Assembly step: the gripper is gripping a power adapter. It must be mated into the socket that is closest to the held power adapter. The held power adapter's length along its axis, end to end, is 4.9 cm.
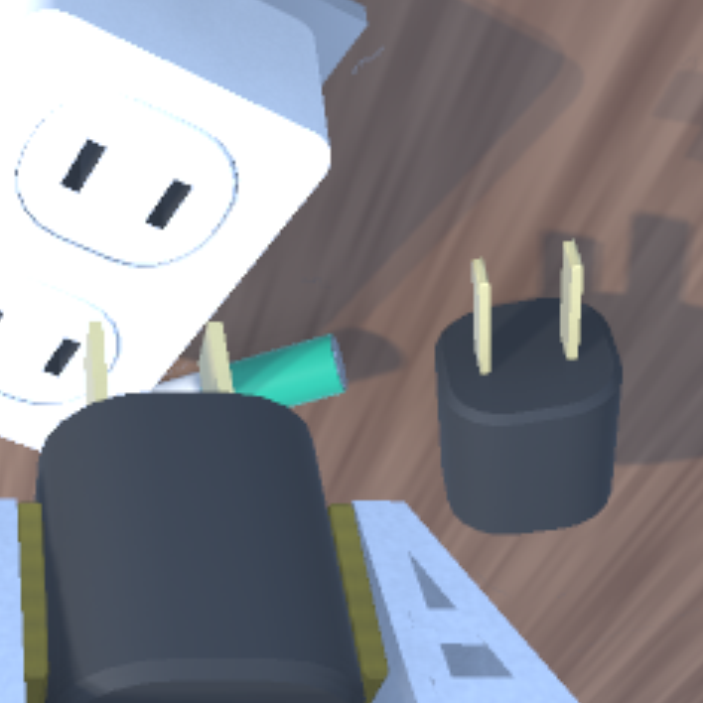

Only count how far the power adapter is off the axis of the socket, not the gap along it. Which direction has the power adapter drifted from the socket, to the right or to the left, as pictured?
It has drifted to the right.
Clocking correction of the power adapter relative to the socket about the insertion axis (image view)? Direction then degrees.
CW 23 deg
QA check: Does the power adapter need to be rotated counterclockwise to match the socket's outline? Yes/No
No
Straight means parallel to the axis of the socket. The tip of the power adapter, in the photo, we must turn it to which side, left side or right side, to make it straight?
right
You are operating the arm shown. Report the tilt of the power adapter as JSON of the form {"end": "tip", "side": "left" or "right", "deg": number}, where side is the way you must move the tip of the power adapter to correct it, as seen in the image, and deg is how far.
{"end": "tip", "side": "right", "deg": 5}
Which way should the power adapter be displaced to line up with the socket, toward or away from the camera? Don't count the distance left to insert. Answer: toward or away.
away
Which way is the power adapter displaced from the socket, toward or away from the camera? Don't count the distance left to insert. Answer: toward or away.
toward
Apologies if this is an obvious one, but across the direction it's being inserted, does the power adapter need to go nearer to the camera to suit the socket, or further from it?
further
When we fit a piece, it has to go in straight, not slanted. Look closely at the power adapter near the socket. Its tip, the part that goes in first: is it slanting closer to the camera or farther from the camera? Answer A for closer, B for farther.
A
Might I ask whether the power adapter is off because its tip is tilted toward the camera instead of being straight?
Yes
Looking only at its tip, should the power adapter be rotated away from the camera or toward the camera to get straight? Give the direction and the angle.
Away from the camera, 4°
